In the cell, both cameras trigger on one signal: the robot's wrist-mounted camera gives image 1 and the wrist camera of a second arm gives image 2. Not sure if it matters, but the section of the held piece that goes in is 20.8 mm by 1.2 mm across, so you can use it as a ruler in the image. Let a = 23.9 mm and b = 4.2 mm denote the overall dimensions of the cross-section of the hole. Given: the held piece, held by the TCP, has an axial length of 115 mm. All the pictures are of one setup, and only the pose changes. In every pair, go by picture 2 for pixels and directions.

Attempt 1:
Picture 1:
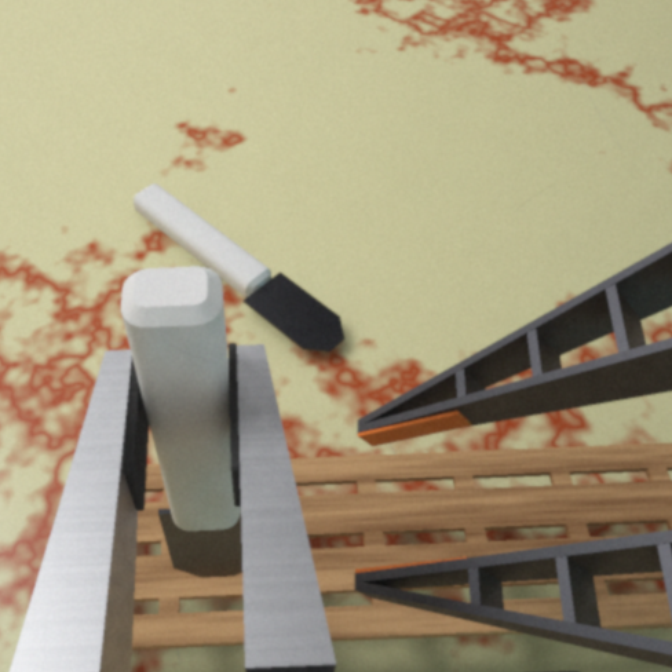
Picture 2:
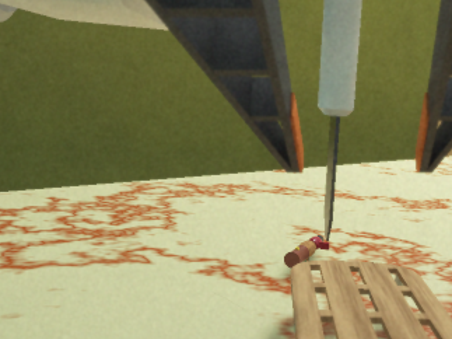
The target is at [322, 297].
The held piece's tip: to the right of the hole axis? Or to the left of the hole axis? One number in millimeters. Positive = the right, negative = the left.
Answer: 0.0
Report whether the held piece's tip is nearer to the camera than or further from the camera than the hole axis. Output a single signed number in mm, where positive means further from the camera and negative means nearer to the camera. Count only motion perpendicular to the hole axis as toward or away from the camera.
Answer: 0.0
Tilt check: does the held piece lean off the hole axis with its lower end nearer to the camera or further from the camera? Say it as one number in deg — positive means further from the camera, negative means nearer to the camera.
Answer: 0
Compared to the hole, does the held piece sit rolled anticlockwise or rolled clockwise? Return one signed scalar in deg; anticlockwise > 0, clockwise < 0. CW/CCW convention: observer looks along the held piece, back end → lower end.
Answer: 0
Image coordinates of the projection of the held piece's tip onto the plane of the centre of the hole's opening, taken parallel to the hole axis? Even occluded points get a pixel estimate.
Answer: [322, 297]

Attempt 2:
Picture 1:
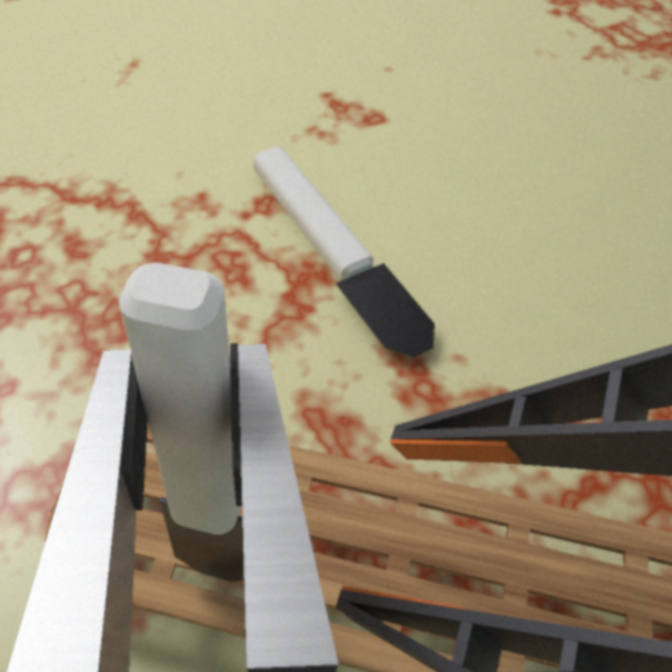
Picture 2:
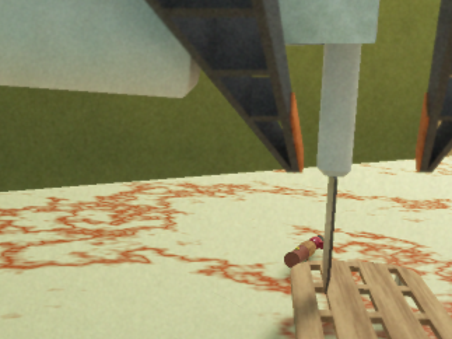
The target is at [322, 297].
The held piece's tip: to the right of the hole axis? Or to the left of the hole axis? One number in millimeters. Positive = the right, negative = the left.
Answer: +0.6
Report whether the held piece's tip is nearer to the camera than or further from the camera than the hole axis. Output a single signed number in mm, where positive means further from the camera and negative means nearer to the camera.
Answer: 0.0
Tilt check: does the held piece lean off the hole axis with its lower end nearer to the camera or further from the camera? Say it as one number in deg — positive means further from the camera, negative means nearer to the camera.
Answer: 0
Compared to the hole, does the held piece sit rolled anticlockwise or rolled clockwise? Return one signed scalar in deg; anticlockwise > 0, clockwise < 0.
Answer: 0
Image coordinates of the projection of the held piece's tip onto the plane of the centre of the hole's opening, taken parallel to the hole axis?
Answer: [324, 298]

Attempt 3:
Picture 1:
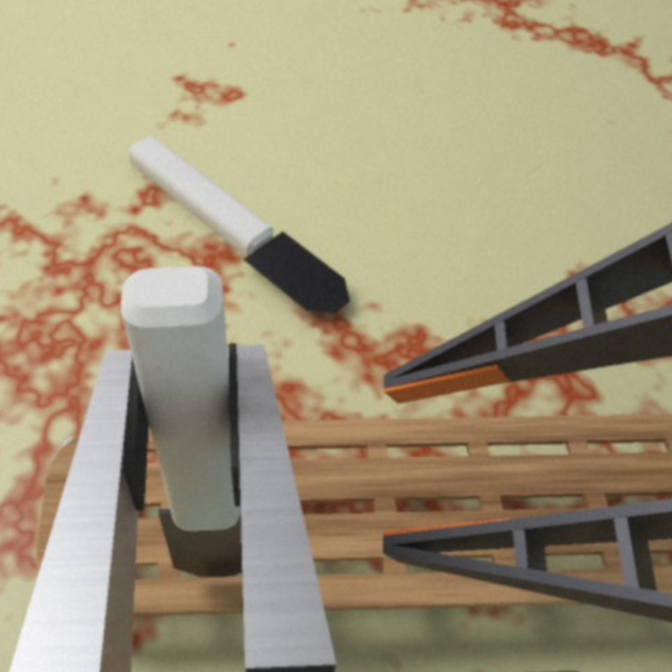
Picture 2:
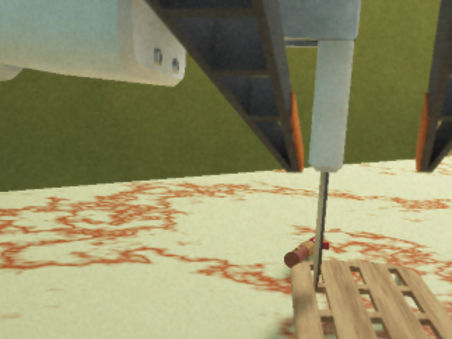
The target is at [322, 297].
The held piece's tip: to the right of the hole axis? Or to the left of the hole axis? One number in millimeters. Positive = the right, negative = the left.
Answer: -2.9
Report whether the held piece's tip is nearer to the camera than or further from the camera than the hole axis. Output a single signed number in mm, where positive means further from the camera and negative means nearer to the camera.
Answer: +1.8
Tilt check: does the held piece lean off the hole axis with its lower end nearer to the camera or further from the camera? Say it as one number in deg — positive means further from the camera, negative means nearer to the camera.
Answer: -3
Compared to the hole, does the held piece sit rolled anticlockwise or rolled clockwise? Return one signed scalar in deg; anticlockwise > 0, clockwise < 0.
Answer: 0
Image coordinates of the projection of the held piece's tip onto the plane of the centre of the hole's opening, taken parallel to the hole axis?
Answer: [314, 295]

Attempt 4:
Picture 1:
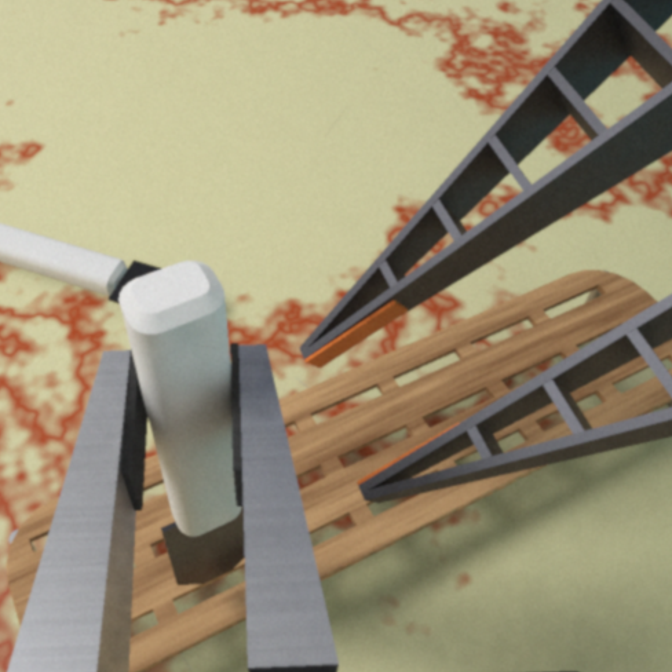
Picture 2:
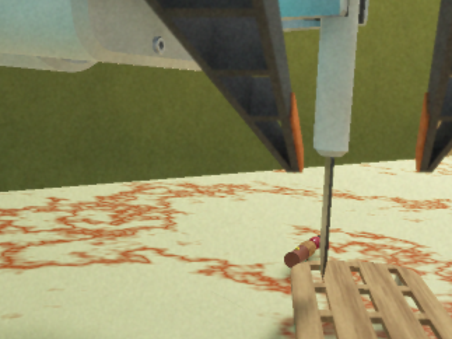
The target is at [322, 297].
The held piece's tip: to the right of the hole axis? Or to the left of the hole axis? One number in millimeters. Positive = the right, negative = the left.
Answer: -0.7
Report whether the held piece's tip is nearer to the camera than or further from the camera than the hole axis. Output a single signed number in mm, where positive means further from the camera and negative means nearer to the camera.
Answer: -0.4
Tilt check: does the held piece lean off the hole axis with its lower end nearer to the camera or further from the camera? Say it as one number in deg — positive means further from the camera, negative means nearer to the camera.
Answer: 0
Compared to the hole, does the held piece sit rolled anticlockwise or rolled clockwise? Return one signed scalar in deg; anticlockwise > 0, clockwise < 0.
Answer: 0
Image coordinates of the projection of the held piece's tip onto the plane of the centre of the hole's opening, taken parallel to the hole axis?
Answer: [320, 298]

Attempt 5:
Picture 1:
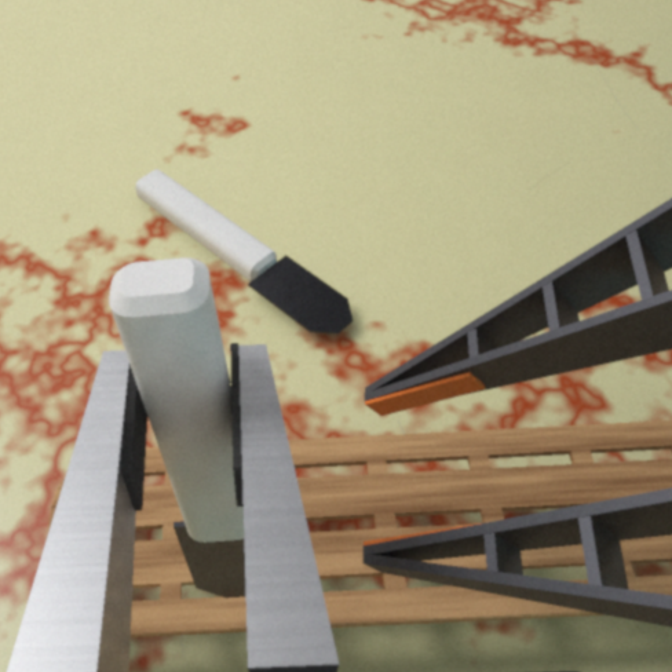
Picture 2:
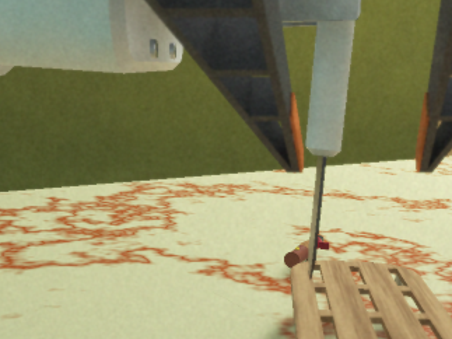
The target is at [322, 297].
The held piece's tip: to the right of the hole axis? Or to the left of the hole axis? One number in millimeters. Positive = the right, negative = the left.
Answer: -4.8
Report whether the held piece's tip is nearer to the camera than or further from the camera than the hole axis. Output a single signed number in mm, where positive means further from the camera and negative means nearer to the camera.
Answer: -4.9
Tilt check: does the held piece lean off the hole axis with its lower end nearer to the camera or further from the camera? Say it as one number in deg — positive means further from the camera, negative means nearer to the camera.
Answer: -3
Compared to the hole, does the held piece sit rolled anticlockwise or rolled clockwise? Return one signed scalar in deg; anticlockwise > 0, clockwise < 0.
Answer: 0
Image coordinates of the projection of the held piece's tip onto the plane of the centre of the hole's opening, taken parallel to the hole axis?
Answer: [308, 301]
